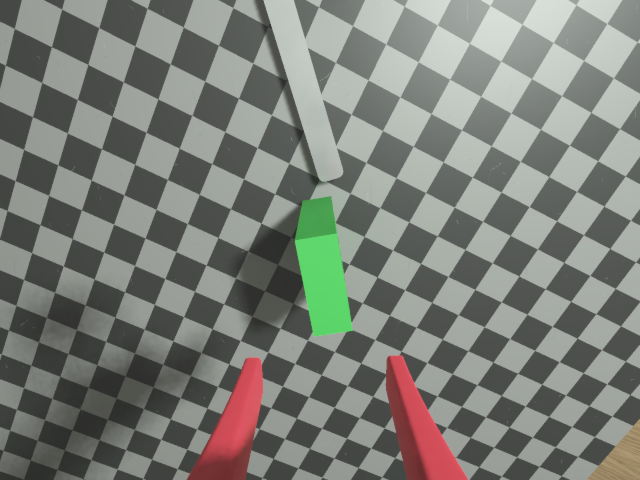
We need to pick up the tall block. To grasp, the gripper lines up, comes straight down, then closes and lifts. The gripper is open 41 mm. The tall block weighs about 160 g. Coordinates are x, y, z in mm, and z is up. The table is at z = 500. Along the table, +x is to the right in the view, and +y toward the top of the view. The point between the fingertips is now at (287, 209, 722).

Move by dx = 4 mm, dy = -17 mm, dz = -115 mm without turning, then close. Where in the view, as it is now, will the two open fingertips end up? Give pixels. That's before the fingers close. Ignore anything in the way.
(295, 284) and (362, 283)

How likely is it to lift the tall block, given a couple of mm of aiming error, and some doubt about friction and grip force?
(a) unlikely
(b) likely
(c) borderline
b

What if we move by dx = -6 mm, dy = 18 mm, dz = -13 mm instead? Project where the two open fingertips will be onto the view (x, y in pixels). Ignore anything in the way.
(246, 307) and (364, 306)

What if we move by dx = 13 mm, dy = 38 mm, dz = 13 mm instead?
(299, 284) and (449, 282)

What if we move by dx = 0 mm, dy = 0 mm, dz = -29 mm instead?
(272, 330) and (374, 328)

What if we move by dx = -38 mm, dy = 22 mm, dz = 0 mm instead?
(138, 314) and (268, 312)
